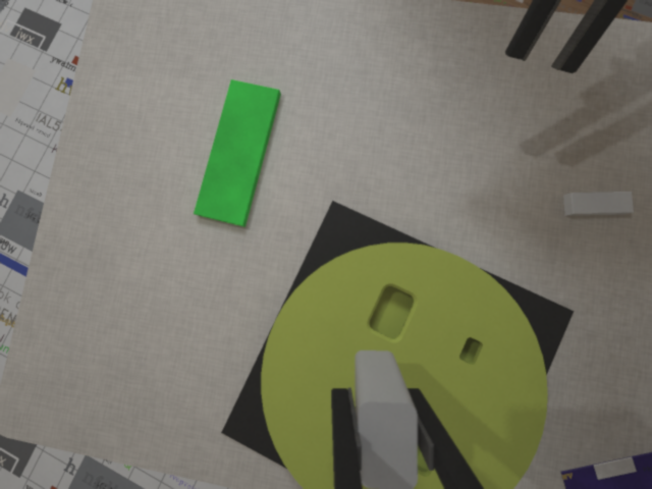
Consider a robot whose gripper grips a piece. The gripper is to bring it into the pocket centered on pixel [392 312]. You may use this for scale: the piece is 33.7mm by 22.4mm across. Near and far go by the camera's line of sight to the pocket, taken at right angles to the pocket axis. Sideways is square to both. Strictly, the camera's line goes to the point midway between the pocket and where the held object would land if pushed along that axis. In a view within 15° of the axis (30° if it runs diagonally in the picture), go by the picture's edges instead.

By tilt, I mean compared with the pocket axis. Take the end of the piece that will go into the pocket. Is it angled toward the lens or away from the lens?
Toward the lens

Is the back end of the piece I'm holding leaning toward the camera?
No.

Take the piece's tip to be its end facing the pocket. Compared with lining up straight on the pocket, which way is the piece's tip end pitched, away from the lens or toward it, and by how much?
Toward the lens, 3°

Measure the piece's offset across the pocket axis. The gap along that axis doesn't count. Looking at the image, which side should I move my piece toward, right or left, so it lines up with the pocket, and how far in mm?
Right, 31.5 mm

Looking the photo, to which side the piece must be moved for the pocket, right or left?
Right

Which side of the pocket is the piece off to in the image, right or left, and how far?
Left, 31.5 mm

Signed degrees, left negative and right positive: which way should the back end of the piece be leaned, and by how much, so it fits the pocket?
+4°

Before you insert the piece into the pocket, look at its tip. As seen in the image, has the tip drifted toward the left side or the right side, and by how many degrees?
The right side, 4 degrees

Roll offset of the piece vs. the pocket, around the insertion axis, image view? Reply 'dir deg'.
ccw 26

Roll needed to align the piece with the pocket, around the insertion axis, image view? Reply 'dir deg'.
cw 26

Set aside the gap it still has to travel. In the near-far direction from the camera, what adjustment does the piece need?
Move it nearer the camera.

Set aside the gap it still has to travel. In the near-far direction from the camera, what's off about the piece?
It's too far from the camera.

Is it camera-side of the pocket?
No.
